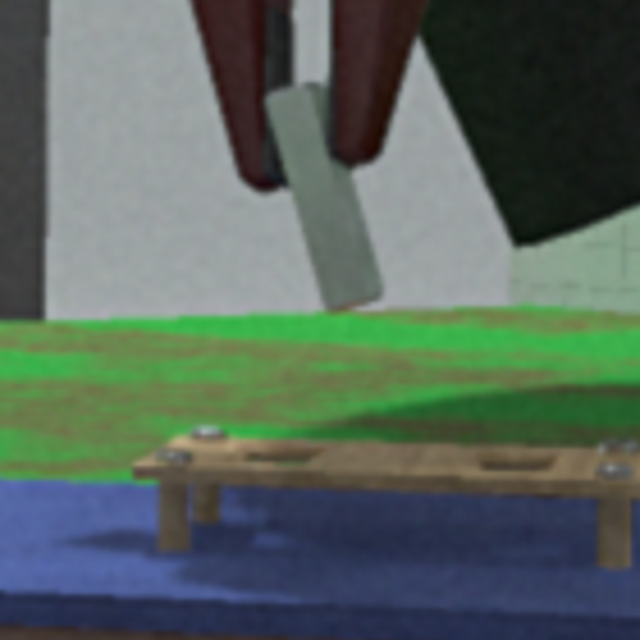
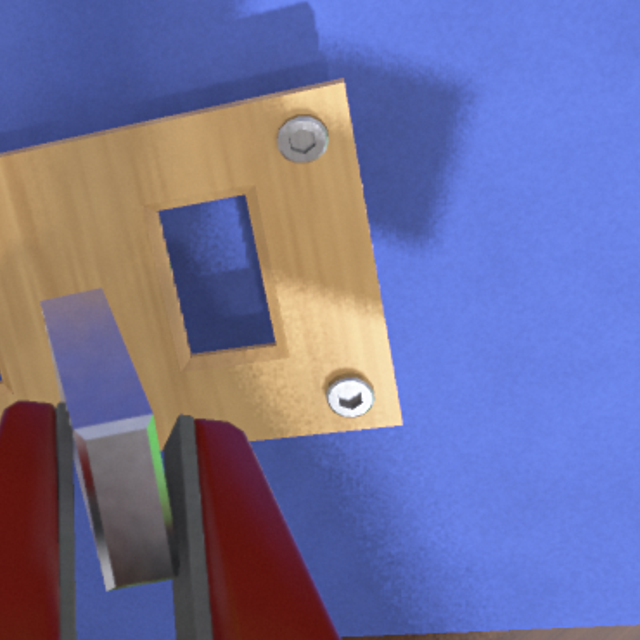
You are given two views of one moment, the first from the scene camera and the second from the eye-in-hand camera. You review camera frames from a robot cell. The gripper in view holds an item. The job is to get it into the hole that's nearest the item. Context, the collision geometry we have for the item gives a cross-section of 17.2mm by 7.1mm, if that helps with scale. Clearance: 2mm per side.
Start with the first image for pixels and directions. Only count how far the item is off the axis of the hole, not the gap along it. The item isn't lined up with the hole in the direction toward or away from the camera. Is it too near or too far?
Too near
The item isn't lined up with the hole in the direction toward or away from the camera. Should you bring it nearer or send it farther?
Farther
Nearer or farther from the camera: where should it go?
farther
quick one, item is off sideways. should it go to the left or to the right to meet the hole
to the left
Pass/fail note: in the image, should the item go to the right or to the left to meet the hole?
To the left
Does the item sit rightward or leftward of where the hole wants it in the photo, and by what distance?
Rightward, 12.5 mm
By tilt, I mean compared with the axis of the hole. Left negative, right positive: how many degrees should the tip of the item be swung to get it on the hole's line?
-16°
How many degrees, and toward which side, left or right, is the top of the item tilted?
16 degrees, left
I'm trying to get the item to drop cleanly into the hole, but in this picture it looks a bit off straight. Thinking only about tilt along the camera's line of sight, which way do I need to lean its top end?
Toward the camera
